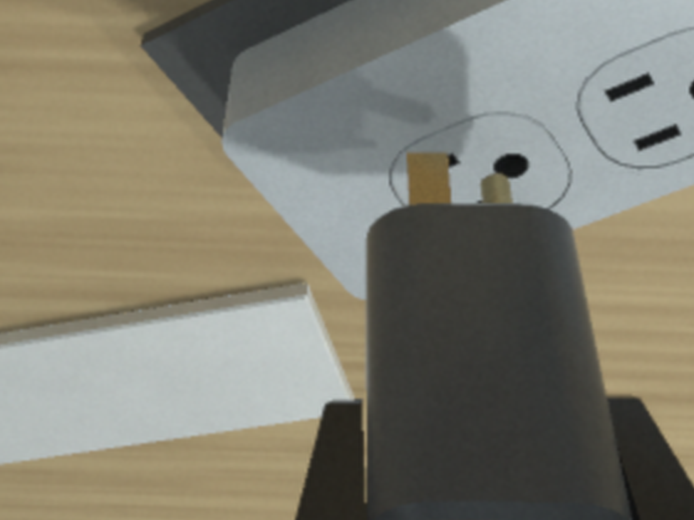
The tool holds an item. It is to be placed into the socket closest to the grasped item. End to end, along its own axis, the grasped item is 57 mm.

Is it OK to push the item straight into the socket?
No. Tilt the item's back end 4° toward the camera, pivoting on its tip. Twist it 29° counterclockwise, as seen from its back end. Move the item 3.7 mm right and 10.2 mm away from the camera. Then guide it straight in.
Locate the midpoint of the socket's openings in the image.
(480, 178)
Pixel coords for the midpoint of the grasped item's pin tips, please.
(457, 181)
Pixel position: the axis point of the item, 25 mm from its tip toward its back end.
(471, 322)
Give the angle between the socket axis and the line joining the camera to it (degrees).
46
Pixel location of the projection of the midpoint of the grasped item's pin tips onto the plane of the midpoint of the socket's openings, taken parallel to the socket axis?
(451, 138)
